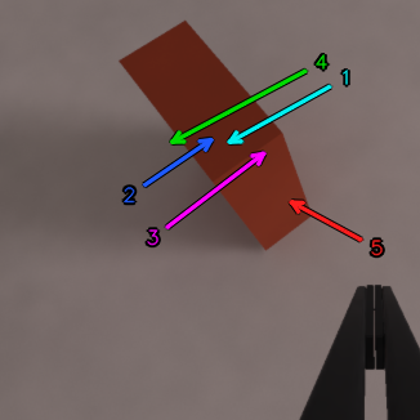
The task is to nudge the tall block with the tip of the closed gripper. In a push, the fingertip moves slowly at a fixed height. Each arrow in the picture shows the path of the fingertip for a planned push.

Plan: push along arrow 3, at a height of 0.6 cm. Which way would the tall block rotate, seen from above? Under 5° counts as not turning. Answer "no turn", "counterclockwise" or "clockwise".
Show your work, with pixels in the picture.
The push goes from [167, 226] to [263, 153].
In the picture, it goes mostly right.
The center of mass is at [230, 150]. Projected to the push's height, it's at [250, 183].
The push's line passes above the center of mass.
Pushing right, above the center of mass, turns it clockwise.
Answer: clockwise
